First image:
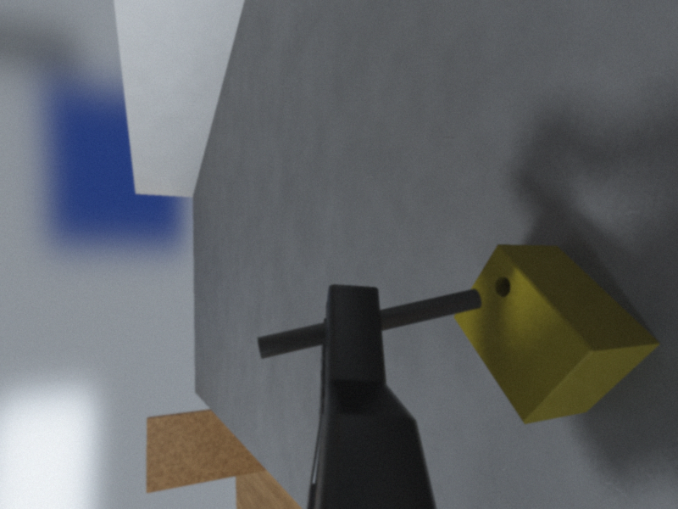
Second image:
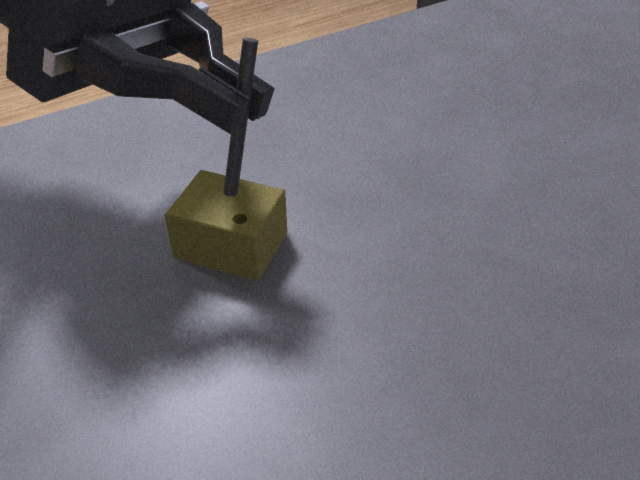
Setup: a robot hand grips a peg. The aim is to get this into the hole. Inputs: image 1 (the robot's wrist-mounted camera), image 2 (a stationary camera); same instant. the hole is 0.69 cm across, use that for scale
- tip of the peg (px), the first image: [476, 298]
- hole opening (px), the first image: [502, 286]
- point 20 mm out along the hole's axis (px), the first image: [454, 287]
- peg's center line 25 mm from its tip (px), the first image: [402, 315]
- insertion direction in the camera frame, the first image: [0.92, 0.00, 0.40]
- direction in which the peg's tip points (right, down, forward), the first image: [0.97, -0.20, 0.13]
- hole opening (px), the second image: [240, 218]
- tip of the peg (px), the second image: [230, 193]
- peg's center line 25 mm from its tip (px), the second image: [237, 141]
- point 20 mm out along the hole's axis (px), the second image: [236, 185]
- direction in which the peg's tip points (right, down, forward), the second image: [-0.17, 0.88, 0.45]
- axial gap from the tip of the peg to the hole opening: 13 mm
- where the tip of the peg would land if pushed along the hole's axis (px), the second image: [233, 215]
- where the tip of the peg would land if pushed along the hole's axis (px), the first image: [507, 297]
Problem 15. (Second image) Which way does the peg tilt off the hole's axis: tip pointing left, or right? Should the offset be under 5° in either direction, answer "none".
left
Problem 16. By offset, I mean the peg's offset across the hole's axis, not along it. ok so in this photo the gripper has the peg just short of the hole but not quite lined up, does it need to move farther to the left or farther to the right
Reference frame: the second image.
farther to the right
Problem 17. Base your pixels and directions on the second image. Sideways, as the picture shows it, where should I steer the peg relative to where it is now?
Further right
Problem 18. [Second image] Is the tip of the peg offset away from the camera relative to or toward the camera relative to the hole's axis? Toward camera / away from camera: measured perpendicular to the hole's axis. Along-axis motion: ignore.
away
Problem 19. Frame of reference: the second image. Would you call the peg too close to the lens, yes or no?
No
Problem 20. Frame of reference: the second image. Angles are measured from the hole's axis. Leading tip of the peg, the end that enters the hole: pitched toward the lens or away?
Toward the lens
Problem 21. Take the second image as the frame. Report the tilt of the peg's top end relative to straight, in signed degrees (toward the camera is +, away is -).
-15°
